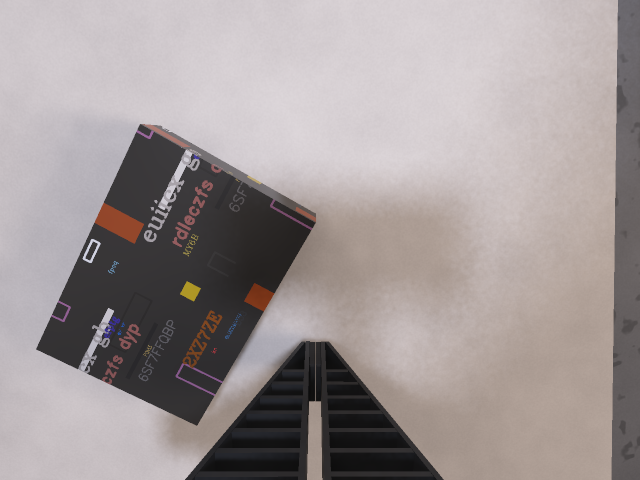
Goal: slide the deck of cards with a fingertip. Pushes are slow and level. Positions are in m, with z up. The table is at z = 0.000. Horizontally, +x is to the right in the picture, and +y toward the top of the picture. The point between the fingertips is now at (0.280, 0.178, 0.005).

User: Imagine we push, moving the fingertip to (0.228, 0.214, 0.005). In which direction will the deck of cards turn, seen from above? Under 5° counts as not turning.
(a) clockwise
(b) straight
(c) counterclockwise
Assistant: b
